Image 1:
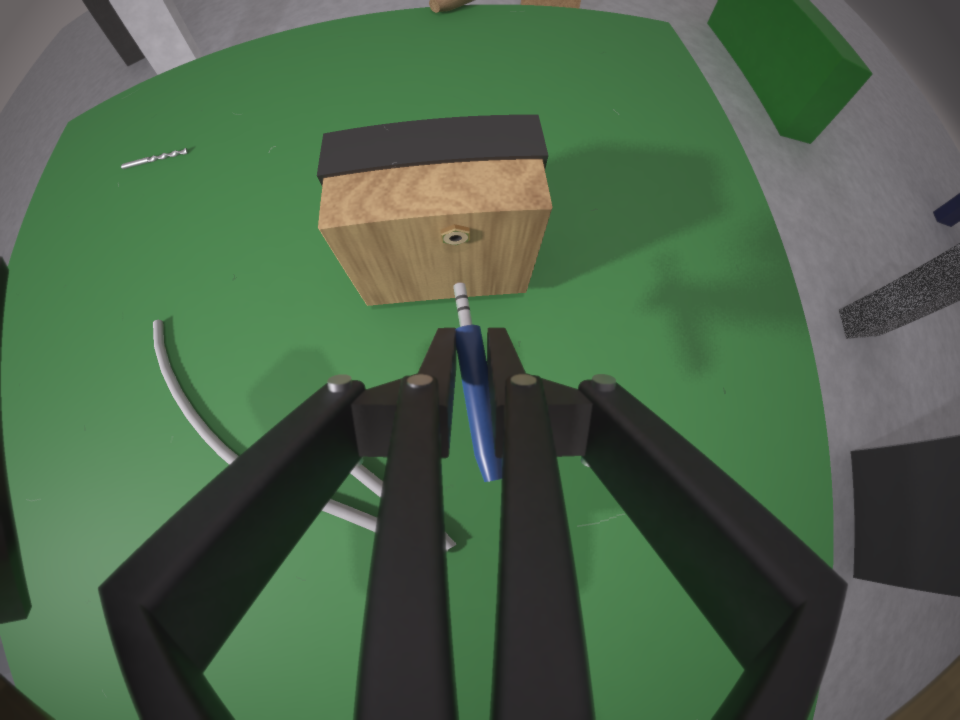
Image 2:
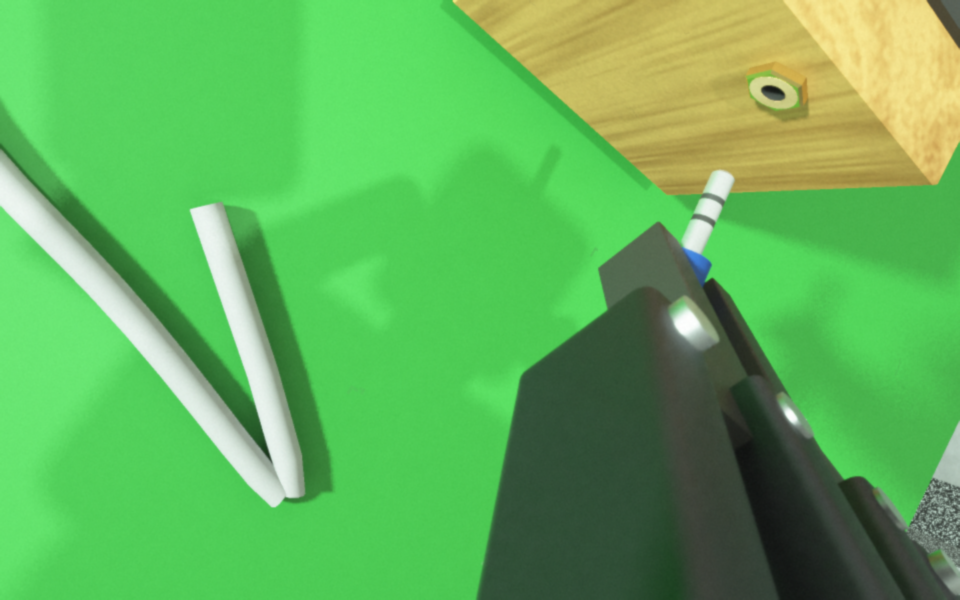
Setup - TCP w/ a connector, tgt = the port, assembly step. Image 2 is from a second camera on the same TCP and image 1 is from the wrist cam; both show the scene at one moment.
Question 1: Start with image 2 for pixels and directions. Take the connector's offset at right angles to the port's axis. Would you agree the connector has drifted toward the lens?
No
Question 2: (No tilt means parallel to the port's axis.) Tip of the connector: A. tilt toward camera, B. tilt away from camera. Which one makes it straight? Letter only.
B
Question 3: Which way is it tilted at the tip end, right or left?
left
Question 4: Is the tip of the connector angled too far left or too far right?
Too far left
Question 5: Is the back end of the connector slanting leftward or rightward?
It slants rightward.
